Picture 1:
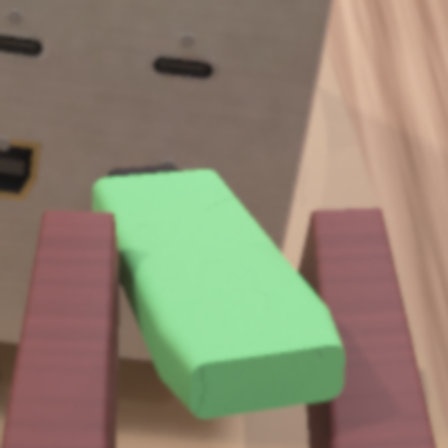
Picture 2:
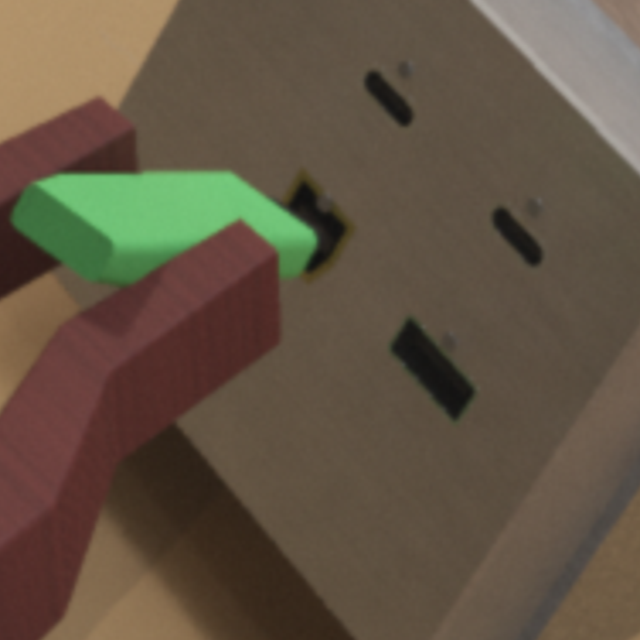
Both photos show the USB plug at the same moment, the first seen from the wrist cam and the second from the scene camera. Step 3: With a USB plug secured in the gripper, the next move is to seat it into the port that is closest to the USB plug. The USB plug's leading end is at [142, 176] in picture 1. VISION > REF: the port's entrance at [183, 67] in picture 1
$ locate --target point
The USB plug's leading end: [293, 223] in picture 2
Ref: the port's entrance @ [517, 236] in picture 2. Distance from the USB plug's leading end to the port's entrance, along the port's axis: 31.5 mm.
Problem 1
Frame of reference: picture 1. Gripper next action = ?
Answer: Swing the USB plug's rear end 12.0° left and 9.1° farther from the camera, pivoting on its leading end. Twist it 7.8° clockwise, as seen from its rear end. Move the USB plug 4.9 mm right. Then push it straight in.

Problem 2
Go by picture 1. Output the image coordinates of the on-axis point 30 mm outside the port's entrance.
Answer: [187, 168]

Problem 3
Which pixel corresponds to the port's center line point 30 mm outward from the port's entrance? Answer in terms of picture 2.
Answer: [333, 247]

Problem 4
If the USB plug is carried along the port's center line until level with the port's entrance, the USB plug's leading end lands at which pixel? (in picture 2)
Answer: [486, 213]

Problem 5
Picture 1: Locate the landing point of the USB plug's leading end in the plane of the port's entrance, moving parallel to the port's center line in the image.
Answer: [147, 68]
